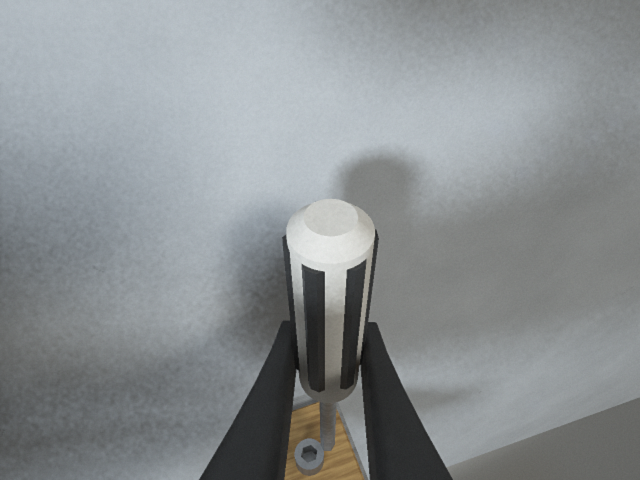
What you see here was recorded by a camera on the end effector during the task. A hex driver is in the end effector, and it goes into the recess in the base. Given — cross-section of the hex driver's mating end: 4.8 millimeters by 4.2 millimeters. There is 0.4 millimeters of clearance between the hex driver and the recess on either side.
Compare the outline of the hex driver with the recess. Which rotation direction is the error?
Clockwise

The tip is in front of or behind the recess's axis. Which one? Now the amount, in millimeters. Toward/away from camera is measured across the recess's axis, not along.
3 mm behind

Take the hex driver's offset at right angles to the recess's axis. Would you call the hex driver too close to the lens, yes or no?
No

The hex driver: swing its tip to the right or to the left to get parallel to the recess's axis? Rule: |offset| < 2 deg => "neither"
neither
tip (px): (327, 444)
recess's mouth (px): (309, 453)
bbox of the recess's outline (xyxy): [301, 445, 317, 462]
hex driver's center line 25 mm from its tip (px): (327, 414)
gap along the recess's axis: 0 mm
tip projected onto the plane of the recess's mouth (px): (327, 445)
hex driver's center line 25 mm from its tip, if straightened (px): (327, 414)
